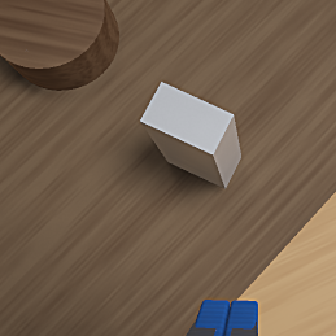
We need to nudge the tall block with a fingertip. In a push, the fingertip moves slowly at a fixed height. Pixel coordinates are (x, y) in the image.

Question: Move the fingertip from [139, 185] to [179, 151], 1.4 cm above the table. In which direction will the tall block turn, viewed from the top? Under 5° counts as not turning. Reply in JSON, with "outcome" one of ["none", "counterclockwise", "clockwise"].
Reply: {"outcome": "clockwise"}
